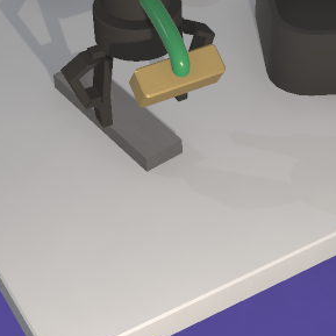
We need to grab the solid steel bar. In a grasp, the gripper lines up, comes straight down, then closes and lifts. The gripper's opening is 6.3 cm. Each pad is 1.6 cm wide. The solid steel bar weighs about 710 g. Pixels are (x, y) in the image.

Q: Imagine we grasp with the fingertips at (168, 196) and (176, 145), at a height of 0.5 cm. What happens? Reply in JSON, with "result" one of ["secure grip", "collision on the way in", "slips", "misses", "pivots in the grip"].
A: {"result": "collision on the way in"}
